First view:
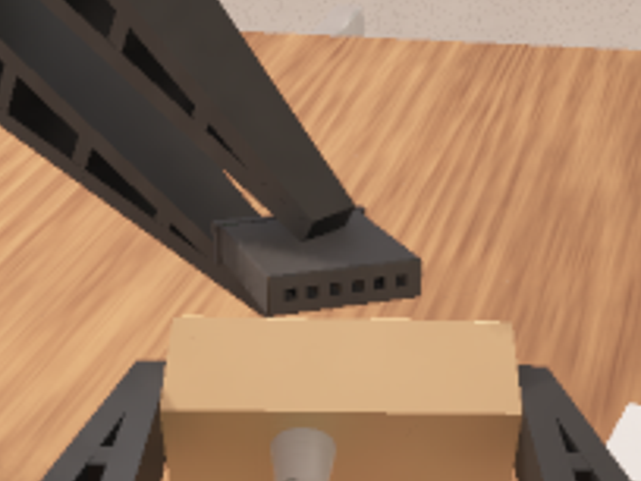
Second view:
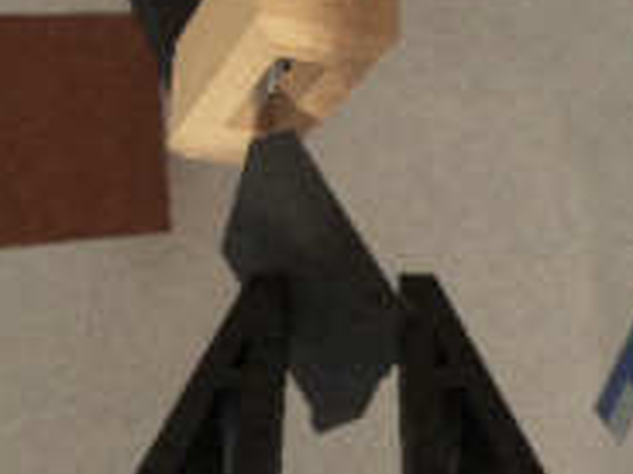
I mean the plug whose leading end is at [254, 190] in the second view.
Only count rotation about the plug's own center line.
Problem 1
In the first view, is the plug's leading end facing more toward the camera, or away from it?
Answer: Toward

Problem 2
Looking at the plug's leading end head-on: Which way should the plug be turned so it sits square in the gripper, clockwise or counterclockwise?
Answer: Clockwise

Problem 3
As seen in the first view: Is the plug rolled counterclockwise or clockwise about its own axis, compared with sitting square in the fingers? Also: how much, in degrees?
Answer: 14° counterclockwise

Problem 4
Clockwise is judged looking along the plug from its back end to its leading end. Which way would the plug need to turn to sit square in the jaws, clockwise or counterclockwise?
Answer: Counterclockwise

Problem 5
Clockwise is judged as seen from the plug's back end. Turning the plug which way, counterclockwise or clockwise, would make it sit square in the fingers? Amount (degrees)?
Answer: 14° counterclockwise
